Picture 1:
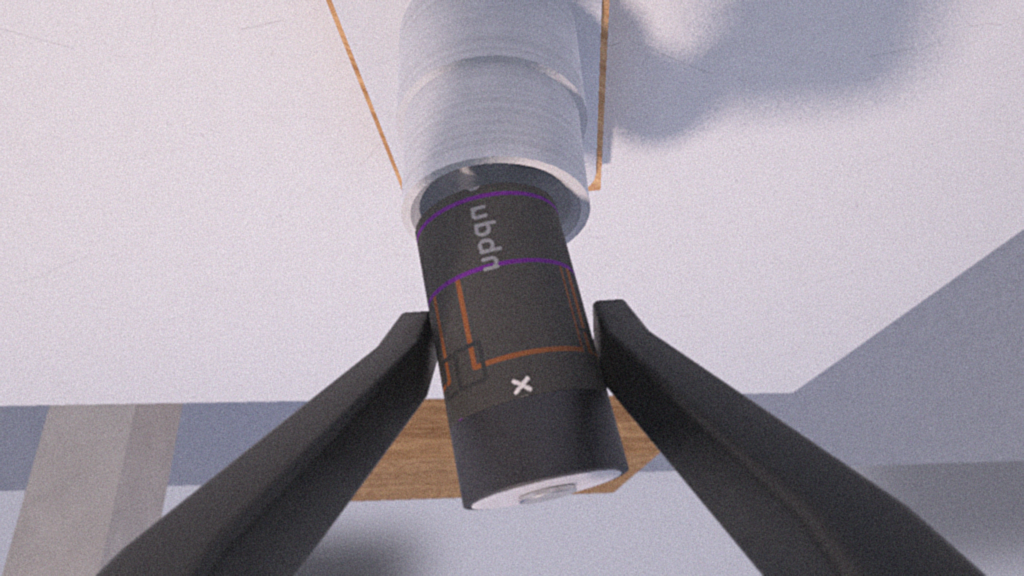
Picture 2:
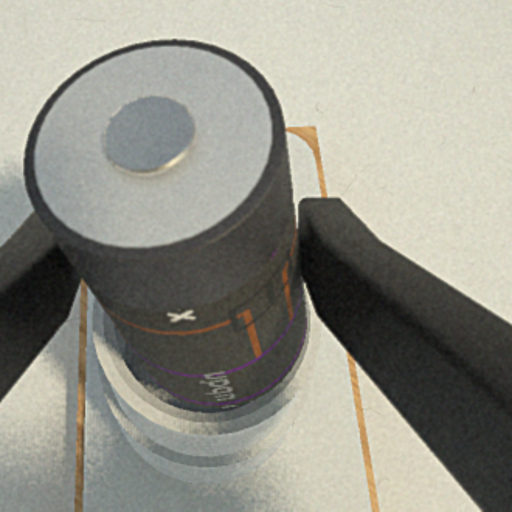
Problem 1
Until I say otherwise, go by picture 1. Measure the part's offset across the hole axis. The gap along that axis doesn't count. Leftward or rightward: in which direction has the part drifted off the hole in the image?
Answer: Leftward
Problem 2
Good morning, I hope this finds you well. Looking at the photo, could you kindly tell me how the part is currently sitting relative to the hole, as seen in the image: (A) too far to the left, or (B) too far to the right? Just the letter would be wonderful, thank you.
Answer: A
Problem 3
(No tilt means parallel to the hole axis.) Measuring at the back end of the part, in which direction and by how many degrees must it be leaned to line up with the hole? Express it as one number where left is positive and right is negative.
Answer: +9°
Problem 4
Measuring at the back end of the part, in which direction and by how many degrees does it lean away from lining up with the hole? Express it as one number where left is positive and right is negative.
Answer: -9°
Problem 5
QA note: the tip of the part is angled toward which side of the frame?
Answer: Left
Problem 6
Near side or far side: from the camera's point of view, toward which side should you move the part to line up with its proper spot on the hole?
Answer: Far side
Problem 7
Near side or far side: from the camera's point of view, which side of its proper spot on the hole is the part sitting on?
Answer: Near side
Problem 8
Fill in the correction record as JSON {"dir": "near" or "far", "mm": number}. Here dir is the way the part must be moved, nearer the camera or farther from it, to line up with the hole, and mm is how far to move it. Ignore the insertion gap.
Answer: {"dir": "far", "mm": 1.8}
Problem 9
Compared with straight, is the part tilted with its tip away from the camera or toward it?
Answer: It's tilted with its tip toward the camera.
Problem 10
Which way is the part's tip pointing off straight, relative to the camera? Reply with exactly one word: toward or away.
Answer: toward
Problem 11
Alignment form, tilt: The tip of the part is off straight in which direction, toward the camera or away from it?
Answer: The tip is off straight by 4° toward the camera.
